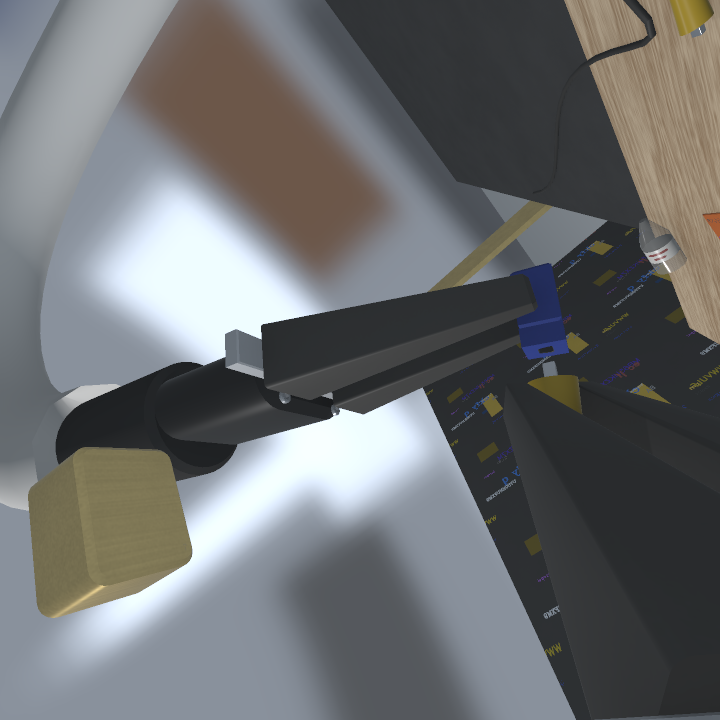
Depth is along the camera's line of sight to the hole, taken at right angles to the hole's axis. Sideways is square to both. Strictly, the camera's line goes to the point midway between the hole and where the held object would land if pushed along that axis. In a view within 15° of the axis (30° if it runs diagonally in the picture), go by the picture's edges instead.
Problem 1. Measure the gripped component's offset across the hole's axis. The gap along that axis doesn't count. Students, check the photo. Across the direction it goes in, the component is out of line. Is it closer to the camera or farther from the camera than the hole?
Closer

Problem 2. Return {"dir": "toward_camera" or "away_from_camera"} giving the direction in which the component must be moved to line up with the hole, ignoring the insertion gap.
{"dir": "away_from_camera"}
